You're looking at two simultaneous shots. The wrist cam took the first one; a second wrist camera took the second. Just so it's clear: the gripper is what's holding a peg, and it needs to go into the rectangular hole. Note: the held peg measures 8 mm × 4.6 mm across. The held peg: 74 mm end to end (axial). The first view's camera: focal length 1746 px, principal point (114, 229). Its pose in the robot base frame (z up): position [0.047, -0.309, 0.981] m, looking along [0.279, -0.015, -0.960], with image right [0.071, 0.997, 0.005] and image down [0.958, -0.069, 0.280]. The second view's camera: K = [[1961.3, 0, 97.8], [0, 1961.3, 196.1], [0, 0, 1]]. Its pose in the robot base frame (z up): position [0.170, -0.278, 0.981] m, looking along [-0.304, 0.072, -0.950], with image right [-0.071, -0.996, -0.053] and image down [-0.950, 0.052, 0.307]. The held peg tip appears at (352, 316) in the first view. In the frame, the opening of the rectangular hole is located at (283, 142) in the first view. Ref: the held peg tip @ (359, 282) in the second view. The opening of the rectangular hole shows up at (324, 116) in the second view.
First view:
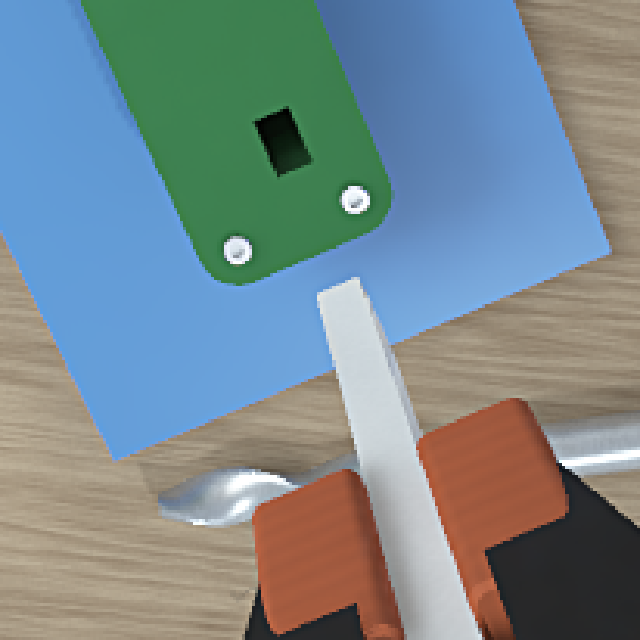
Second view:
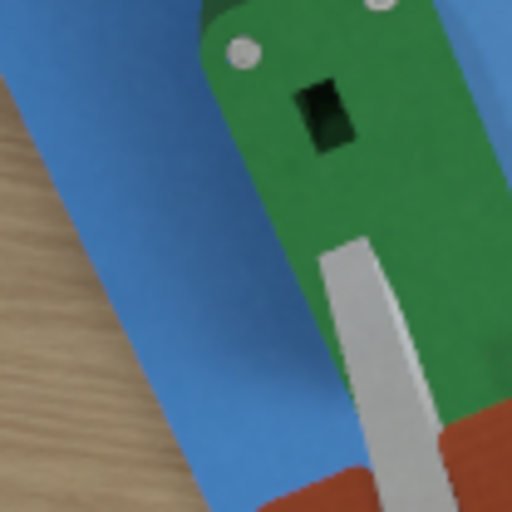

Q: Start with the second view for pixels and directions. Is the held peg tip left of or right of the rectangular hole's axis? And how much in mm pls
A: Left, 0.1 mm
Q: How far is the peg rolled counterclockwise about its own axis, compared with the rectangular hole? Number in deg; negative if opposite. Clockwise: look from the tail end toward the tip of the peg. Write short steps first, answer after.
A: Across its tip, its midline runs from (341, 290) to (377, 274)
Matched to the rectangular hole, that would run from (340, 289) to (377, 274)
So it's rolled about 2° counterclockwise
=> 2
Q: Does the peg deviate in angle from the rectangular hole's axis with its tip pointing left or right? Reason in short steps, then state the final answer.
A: Tip at (359, 282)
30 mm back along its center line: (399, 414)
If it were straight, that would be at (388, 419)
The difference has a component of 12.5 px right
At about 13.26 px/mm, that's 12.5 / 13.26 = 0.9 mm
Its tail end leans asin(0.9 / 30) = 2° that way, so its tip points left
=> Left
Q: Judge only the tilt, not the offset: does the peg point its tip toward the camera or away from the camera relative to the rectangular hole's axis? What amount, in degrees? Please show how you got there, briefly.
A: If it were straight, the peg would be seen about 21° from end-on
It's seen about 20° from end-on
Its tail end leans 21 - 20 = 1° toward the camera, so its tip points away from the camera
=> Away, 1°
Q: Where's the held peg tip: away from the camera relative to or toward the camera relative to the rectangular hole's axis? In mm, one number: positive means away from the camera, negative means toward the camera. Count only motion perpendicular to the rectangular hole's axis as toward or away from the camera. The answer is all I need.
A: -2.8
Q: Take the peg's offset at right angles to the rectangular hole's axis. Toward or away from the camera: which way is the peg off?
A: Toward the camera
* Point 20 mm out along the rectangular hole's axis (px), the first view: (298, 178)
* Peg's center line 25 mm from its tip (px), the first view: (382, 413)
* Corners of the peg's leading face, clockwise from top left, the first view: (322, 295), (354, 281), (381, 338), (350, 352)
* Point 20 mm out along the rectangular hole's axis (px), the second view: (335, 164)
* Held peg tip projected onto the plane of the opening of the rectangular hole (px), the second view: (319, 95)
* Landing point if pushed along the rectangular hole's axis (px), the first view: (288, 161)
